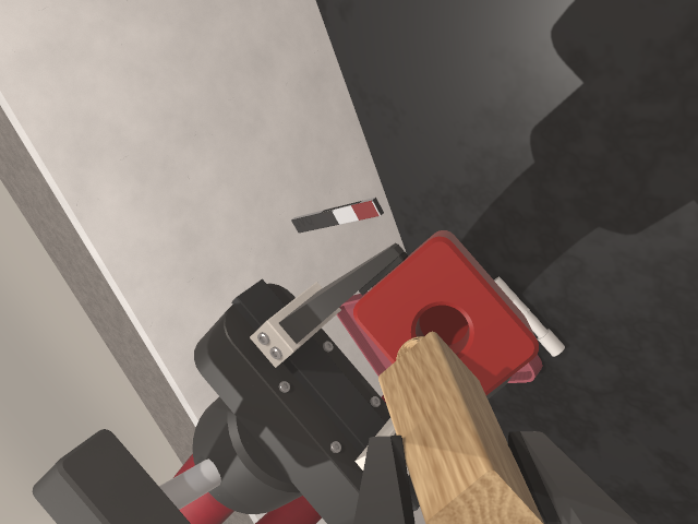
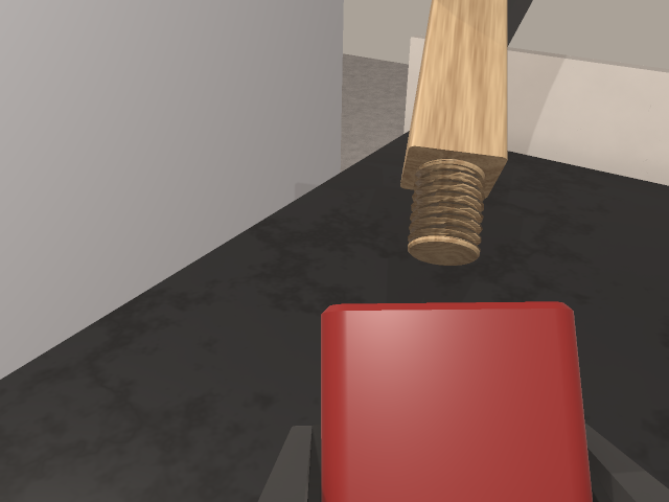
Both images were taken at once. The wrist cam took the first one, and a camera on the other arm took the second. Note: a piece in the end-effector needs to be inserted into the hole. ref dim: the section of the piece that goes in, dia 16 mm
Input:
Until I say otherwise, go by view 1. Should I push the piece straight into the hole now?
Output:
Not yet. Swing the piece's tail end 10.4° left and 2.5° up in the image, pivoting on its tip. Move the piece 6.0 mm right and 6.4 mm up in the image. Then guide it straight in.
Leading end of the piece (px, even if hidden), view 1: x=421, y=360
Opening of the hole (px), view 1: x=442, y=332
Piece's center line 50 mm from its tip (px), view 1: x=446, y=424
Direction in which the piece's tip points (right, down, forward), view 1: [-0.01, -0.14, 0.99]
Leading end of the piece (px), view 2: x=442, y=254
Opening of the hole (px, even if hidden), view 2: x=435, y=315
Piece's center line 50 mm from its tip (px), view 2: x=460, y=60
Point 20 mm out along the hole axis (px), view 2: x=431, y=229
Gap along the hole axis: 12.0 mm
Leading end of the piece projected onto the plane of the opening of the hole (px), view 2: x=445, y=309
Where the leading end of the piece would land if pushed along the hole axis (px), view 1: x=423, y=351
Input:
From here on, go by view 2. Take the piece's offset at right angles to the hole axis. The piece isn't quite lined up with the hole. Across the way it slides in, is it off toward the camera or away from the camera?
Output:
toward
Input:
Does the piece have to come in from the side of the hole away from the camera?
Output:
No
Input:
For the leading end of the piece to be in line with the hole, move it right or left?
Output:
Left
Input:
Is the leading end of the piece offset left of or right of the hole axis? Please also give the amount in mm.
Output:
Right, 2.2 mm
